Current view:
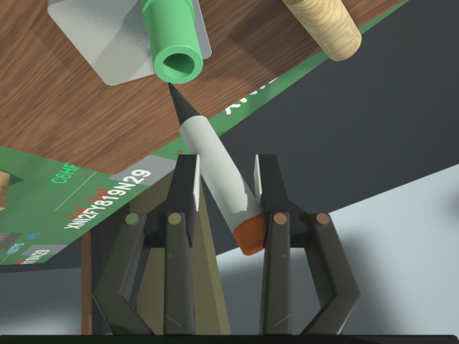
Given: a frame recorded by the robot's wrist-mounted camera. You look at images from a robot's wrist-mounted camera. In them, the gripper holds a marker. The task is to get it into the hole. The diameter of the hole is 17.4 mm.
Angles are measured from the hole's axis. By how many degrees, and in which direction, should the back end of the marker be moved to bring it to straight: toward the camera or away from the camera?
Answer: 6°, away from the camera
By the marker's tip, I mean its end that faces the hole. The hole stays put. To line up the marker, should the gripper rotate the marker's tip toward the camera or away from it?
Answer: Rotate the tip 6° toward the camera.
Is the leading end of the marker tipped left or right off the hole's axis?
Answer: Left
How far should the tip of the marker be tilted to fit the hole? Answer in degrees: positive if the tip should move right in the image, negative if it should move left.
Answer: +14°
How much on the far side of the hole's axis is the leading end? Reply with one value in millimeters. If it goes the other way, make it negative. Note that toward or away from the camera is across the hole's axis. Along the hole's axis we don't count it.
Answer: 9.5
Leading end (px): [169, 83]
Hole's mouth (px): [178, 66]
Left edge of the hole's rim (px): [162, 68]
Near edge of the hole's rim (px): [176, 53]
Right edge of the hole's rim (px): [194, 64]
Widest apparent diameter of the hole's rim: 32 px
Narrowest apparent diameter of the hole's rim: 25 px
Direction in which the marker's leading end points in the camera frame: [-0.45, -0.77, 0.45]
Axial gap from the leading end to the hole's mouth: 1.8 mm
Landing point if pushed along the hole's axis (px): [168, 80]
